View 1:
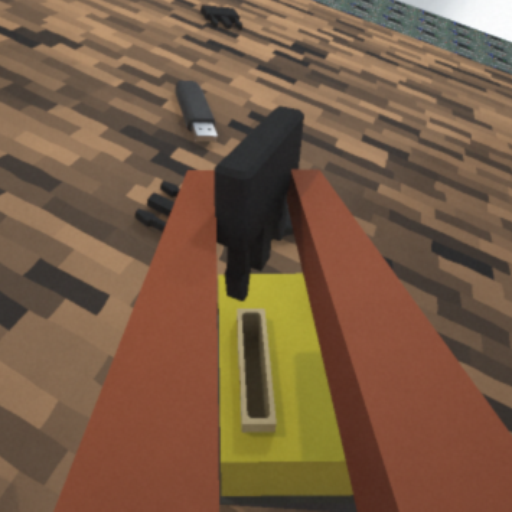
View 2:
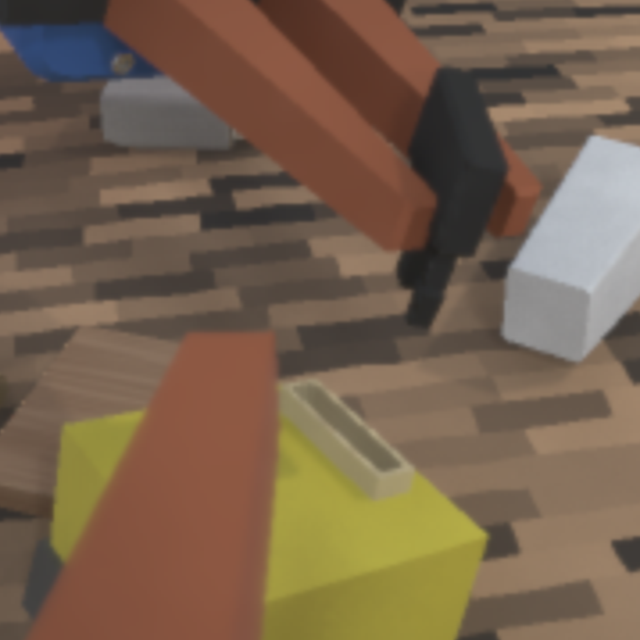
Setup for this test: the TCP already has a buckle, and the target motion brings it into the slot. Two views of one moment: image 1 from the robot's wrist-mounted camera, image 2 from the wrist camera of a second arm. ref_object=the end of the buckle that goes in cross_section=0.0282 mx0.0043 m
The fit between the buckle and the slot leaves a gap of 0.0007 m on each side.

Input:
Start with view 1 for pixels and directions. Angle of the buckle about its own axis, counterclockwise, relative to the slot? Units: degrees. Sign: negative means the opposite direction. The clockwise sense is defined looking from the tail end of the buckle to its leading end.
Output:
-28
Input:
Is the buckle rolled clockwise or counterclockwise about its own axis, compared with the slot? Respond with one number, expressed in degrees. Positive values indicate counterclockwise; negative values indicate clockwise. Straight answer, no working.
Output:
-28
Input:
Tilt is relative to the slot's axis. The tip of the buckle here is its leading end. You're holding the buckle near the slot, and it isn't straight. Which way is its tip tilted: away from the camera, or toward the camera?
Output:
toward
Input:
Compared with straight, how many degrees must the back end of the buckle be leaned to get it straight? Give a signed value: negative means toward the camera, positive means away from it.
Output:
-9°
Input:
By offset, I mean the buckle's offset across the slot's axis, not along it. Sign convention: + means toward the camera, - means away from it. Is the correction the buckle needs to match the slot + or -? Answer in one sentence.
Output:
The correction is +.
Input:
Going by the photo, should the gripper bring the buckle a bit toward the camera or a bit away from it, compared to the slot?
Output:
A bit toward the camera, 6.7 mm.
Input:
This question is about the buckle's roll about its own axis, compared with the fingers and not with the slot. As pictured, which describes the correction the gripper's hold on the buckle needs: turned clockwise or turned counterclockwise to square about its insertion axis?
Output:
It needs to be turned counterclockwise.
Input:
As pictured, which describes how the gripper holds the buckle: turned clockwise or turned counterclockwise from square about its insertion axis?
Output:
It's held turned clockwise from square.
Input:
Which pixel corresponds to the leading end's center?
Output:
(257, 262)
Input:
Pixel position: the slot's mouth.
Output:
(254, 360)
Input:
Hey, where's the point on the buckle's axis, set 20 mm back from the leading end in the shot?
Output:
(261, 192)
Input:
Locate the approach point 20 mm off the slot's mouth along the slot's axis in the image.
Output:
(257, 320)
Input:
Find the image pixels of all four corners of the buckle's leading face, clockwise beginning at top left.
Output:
(268, 230), (284, 235), (243, 302), (225, 295)
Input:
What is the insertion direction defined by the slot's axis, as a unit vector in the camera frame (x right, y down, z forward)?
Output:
[0.02, 0.77, 0.64]
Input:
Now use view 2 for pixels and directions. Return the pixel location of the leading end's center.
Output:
(408, 281)
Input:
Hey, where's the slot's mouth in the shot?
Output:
(346, 425)
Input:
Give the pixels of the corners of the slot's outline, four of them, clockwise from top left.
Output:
(289, 387), (314, 382), (405, 466), (380, 472)
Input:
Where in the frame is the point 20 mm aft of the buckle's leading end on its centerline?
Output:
(445, 184)
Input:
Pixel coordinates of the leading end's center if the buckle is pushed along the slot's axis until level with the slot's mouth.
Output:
(368, 445)
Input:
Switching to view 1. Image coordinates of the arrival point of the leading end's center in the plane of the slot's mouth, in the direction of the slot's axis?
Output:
(252, 337)
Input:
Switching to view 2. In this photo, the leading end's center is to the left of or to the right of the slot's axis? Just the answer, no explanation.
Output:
Right
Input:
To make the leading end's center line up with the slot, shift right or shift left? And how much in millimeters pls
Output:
4.8 mm left
